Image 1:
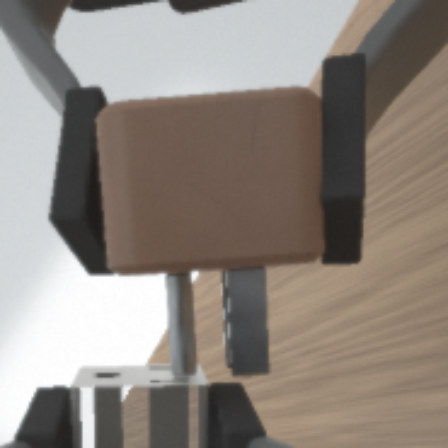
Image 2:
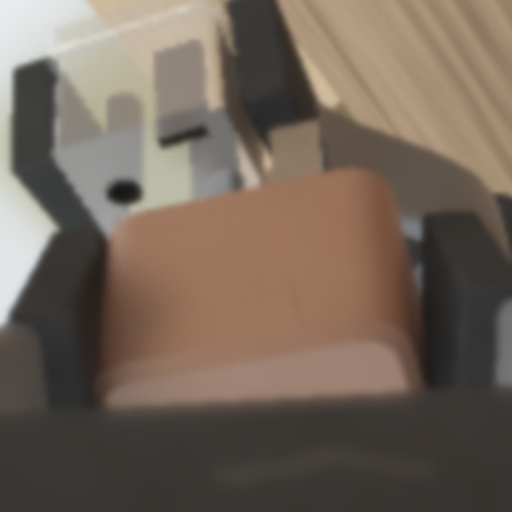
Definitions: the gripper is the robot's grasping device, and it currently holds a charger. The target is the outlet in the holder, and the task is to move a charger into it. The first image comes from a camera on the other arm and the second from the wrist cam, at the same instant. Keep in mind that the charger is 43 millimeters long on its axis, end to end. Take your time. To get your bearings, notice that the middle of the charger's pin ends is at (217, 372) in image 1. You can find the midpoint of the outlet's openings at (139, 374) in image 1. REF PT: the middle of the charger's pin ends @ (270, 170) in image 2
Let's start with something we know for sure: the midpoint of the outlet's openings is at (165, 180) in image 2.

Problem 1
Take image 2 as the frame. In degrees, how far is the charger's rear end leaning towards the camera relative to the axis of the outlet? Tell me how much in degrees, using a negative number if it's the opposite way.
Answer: 2
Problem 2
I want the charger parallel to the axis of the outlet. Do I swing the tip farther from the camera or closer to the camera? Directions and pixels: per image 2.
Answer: closer
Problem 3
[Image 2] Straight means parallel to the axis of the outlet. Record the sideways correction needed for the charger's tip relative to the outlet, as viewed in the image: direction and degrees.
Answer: Left, 4°
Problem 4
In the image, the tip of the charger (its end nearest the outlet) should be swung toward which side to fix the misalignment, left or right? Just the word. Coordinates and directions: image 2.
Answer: left
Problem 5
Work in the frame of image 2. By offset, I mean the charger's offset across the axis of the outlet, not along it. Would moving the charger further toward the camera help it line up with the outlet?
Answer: No
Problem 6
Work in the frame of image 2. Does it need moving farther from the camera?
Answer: Yes.
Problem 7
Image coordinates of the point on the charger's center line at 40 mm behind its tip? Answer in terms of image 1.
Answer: (205, 132)
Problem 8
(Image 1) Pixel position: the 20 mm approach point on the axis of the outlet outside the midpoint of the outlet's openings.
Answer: (137, 261)
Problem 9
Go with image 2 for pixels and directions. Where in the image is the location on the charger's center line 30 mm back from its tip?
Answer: (273, 345)
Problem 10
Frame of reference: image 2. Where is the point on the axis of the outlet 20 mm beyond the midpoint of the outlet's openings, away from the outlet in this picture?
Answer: (169, 295)
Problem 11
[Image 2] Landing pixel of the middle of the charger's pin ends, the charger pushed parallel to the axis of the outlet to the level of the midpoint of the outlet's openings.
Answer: (270, 167)
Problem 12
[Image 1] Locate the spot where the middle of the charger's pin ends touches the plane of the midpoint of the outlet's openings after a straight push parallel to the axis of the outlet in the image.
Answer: (217, 376)
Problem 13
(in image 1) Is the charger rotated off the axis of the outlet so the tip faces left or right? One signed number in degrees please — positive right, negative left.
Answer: 3
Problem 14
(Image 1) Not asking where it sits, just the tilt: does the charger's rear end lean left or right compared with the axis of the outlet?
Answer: left
